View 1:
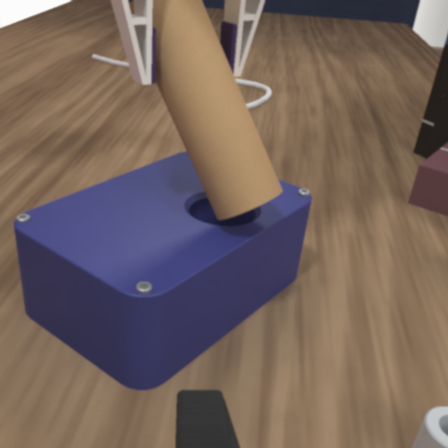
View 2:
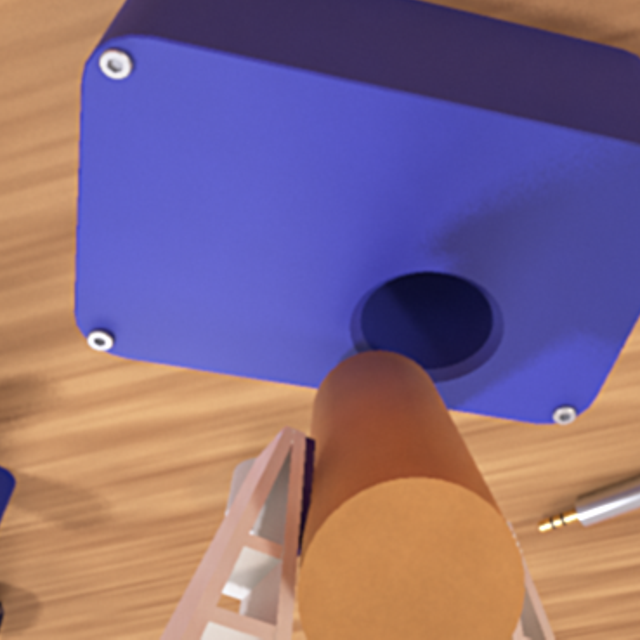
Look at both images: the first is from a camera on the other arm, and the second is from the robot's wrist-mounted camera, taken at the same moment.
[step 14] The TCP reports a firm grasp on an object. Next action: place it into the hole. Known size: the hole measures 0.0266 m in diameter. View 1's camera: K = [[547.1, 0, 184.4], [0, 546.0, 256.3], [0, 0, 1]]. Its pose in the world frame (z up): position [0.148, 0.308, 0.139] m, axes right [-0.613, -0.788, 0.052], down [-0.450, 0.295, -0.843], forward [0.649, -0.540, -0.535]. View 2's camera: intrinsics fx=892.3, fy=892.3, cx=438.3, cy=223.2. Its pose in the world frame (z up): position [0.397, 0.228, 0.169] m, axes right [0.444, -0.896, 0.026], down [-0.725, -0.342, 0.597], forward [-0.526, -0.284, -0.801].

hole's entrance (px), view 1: (222,207)
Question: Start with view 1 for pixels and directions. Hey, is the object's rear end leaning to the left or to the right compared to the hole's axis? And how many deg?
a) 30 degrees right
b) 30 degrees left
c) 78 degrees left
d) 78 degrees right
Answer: b
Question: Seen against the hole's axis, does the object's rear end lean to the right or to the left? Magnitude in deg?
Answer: 30 degrees left
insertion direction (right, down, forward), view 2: [-0.03, -0.60, 0.80]
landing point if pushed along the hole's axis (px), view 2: (378,379)
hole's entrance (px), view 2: (427,329)
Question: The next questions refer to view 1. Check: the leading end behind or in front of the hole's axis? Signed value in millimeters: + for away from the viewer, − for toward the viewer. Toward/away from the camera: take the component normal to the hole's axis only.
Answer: -14.1
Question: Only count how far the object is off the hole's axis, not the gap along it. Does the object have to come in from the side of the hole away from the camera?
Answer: No
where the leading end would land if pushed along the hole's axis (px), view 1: (246,227)
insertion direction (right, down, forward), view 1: [-0.05, 0.84, 0.54]
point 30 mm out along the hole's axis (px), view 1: (229,134)
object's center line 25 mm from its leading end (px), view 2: (384,451)
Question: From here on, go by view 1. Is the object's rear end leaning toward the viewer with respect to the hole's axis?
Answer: no
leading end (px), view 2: (376,414)
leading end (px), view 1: (249,204)
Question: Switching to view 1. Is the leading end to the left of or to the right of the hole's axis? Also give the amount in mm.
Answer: 10.0 mm right
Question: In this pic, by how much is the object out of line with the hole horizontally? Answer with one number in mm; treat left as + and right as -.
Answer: -10.0 mm
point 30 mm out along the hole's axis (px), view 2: (429,451)
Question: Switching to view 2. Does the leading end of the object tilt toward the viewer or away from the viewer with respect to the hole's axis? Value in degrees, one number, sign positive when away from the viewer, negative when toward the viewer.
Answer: 34
